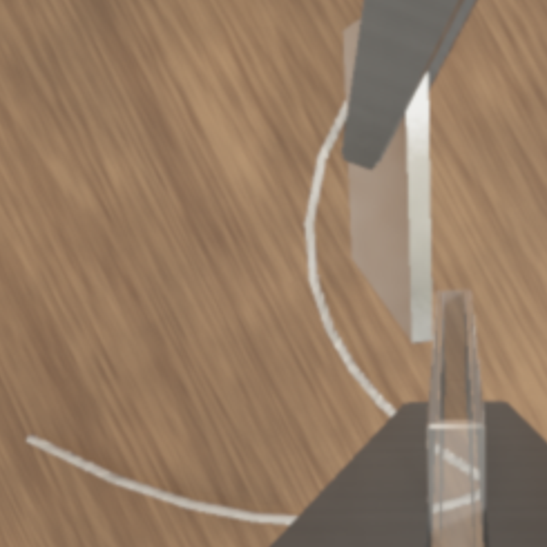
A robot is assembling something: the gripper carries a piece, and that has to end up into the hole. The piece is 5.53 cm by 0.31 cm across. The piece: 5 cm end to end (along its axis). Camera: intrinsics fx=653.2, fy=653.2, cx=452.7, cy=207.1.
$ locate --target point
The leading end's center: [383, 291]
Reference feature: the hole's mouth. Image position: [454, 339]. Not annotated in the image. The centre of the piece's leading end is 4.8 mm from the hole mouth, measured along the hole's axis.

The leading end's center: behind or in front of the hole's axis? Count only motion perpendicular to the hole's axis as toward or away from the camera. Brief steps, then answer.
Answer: Leading end at [383, 291], hole at [454, 339]
Gap along the axis ≈ 4.8 mm
Pushed straight in, it lands at [384, 316]
Its miss has a component of 25.0 px away from the viewer
Scale that way ≈ 1.91 px/mm
Offset = 25.0 / 1.91 = 13.1 mm
Final answer: Behind

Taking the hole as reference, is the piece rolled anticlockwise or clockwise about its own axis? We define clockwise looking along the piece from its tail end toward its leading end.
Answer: Anticlockwise

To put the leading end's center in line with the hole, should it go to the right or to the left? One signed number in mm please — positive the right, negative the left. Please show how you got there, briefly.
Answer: Leading end at [383, 291], hole at [454, 339]
Gap along the axis ≈ 4.8 mm
Pushed straight in, it lands at [384, 316]
Its miss has a component of 69.4 px to the left
Scale that way ≈ 5.61 px/mm
Offset = 69.4 / 5.61 = 12.4 mm
Final answer: 12.4

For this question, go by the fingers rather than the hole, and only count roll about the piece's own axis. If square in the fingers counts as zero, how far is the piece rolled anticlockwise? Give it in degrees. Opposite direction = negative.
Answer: 18

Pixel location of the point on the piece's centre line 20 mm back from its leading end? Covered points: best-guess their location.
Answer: [380, 185]

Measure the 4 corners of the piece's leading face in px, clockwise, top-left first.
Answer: [351, 259], [365, 257], [432, 341], [412, 343]

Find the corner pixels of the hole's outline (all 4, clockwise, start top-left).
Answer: [443, 291], [464, 291], [473, 419], [438, 419]

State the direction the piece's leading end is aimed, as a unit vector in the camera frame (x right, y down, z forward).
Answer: [0.01, 0.99, 0.16]

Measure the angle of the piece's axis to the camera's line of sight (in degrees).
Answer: 74°

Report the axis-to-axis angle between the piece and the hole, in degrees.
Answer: 0°
